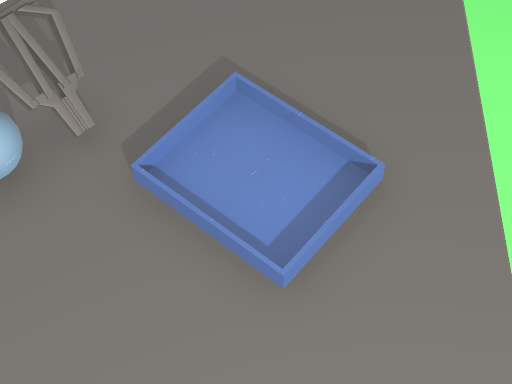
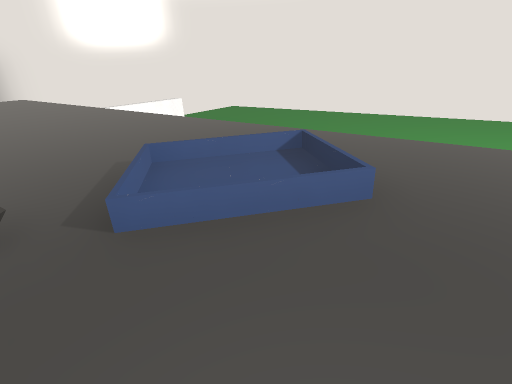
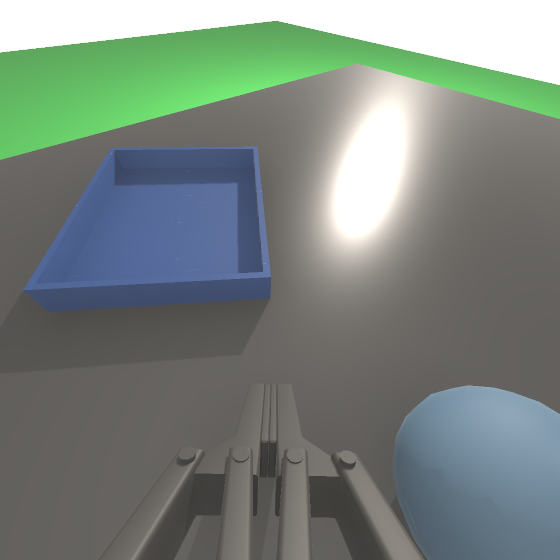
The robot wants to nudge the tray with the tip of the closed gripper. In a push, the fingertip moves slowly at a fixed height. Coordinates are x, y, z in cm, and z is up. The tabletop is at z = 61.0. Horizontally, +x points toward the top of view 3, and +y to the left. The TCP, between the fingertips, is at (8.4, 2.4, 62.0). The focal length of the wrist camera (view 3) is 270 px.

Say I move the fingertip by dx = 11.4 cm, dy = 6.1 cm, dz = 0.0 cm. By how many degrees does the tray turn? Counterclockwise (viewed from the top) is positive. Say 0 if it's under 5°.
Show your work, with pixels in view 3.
The push goes from (270, 398) to (186, 224).
In view 3, it goes mostly up.
The center of mass is at (178, 215). Projected to the push's height, it's at (176, 209).
The push's line passes through the center of mass.
Pushing up, through the center of mass, slides it with almost no turn.
Answer: 0

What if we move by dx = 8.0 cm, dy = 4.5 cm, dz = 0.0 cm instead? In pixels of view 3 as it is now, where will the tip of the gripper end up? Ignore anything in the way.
(199, 260)
